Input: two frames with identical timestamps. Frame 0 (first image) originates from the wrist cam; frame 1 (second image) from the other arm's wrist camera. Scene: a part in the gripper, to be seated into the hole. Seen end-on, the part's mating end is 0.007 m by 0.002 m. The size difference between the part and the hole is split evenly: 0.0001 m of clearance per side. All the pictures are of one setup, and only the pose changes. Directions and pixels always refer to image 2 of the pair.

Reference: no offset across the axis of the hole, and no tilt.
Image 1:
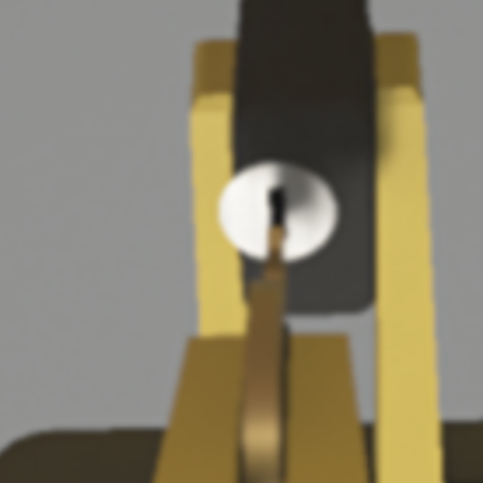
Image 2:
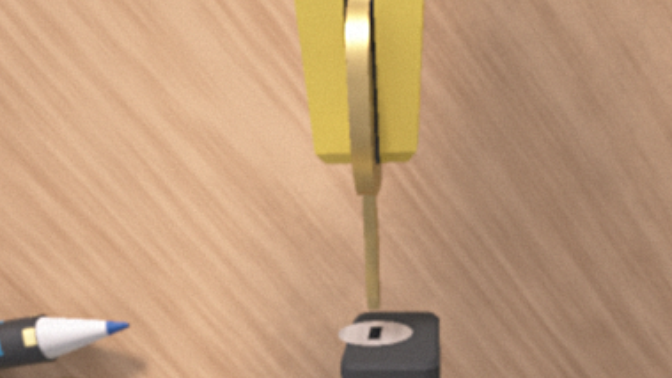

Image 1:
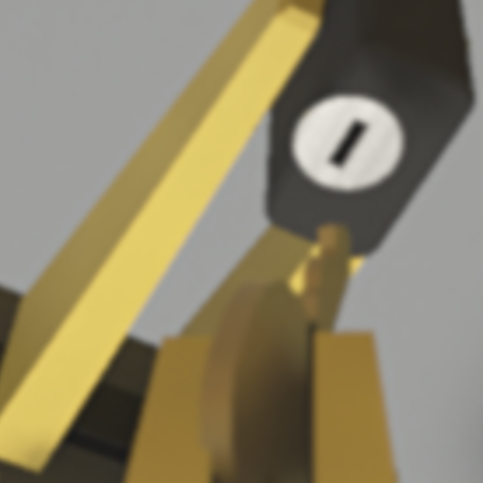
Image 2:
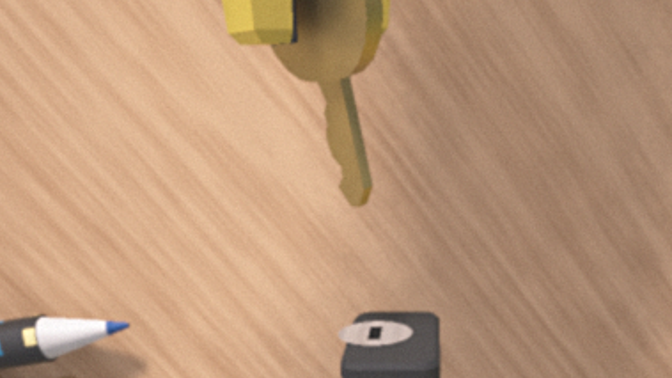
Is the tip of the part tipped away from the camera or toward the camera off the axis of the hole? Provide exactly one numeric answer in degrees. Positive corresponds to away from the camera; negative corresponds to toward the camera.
4.9

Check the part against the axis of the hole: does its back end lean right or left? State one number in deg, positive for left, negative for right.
10.2

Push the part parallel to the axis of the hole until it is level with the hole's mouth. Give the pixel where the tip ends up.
x=364, y=330

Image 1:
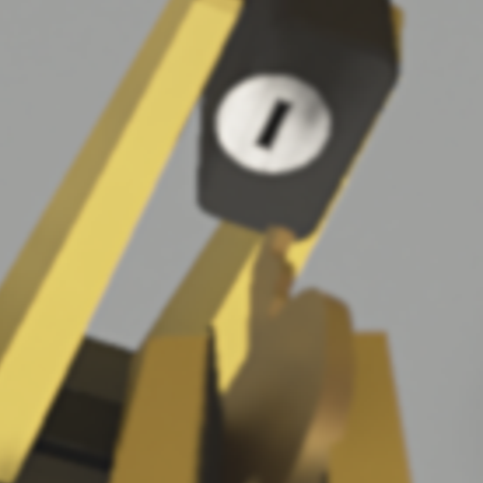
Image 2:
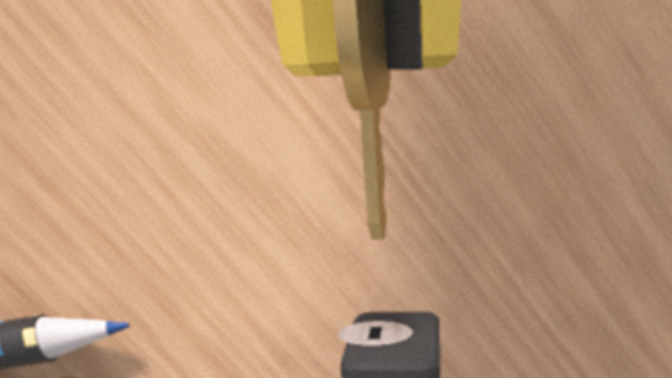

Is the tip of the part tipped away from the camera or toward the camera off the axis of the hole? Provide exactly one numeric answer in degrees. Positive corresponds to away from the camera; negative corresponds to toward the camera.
-0.1

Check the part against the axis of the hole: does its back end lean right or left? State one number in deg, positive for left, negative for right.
1.6

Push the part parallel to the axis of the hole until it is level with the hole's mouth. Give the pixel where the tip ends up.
x=381, y=339

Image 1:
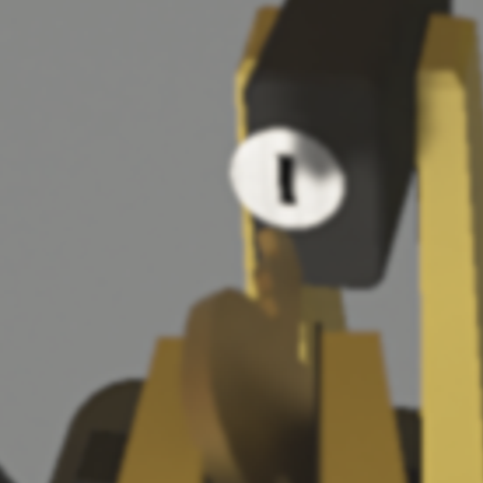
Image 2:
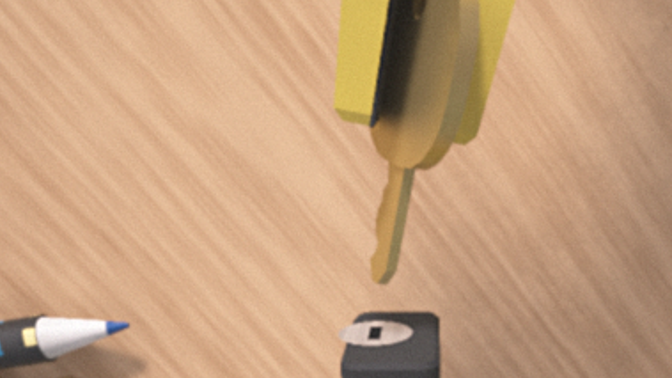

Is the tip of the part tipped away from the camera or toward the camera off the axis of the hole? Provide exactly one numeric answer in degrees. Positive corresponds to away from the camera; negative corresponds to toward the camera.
1.0

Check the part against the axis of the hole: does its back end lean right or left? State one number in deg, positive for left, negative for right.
-11.8

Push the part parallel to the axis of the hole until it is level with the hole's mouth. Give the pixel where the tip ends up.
x=381, y=335

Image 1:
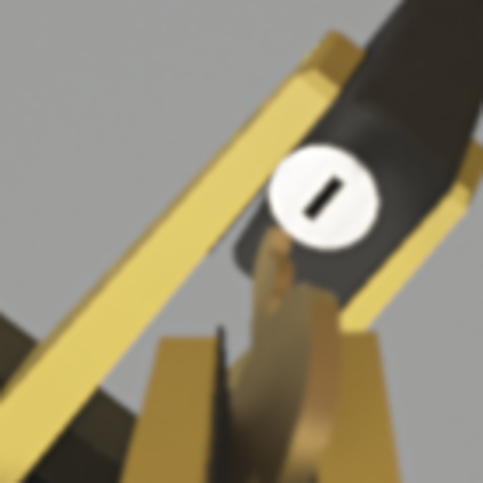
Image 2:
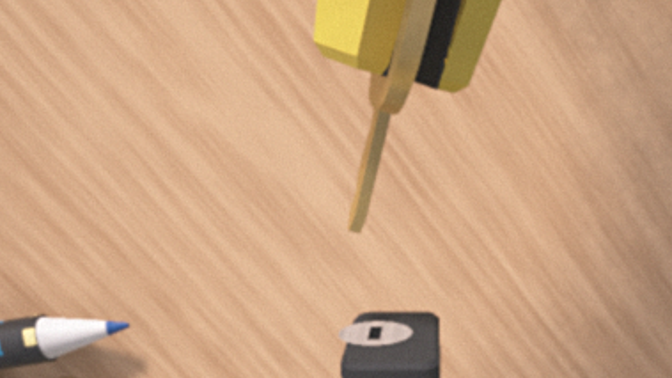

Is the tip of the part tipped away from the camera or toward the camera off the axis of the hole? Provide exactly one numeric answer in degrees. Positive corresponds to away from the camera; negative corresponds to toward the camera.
1.6

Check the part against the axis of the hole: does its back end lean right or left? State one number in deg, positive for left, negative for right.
-16.1

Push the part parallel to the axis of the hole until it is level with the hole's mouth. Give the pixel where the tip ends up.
x=358, y=330

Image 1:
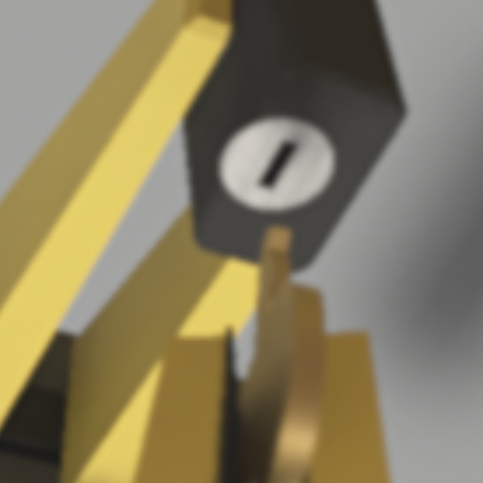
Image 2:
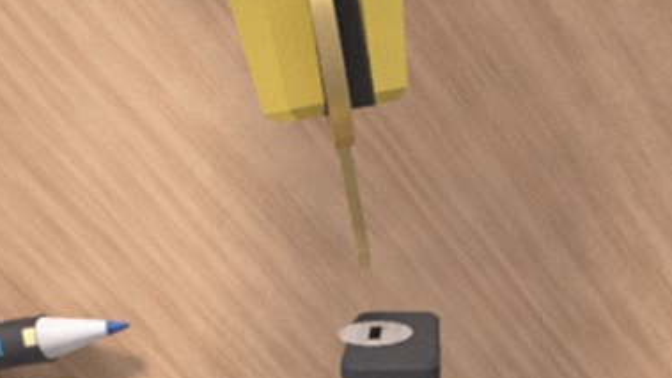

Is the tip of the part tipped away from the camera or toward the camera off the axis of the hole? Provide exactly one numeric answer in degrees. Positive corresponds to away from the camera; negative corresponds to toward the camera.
-2.3

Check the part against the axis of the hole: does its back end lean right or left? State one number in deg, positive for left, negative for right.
8.4

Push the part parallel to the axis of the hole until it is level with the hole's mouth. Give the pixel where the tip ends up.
x=368, y=335
